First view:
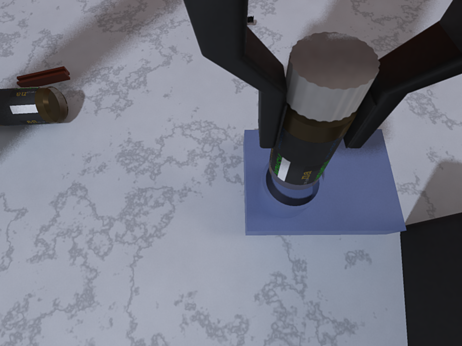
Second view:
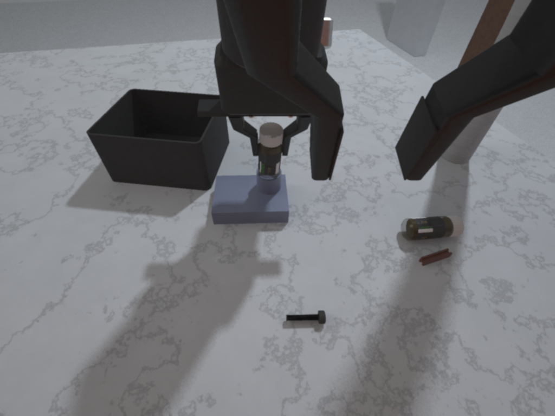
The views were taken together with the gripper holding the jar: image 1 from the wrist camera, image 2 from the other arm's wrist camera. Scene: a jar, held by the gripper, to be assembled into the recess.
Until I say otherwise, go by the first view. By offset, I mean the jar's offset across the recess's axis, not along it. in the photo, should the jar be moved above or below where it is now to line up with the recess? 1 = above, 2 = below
2
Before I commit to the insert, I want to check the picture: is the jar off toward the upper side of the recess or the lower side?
It's off toward the upper side in the picture.
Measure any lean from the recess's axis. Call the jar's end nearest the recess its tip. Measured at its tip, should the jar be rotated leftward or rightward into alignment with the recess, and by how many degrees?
Leftward, 2°
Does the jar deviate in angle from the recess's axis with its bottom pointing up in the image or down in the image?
down
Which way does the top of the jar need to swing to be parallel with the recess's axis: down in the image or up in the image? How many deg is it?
down, 8 degrees
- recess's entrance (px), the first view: (292, 179)
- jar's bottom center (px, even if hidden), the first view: (294, 168)
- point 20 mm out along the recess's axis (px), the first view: (303, 164)
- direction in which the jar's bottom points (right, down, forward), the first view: [0.04, 0.48, 0.88]
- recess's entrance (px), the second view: (268, 171)
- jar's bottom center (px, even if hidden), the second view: (268, 171)
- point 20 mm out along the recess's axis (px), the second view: (268, 157)
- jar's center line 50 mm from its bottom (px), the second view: (270, 137)
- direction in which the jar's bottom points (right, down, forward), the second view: [-0.07, 0.57, 0.82]
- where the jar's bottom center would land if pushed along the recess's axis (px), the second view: (268, 174)
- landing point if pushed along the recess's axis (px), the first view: (292, 171)
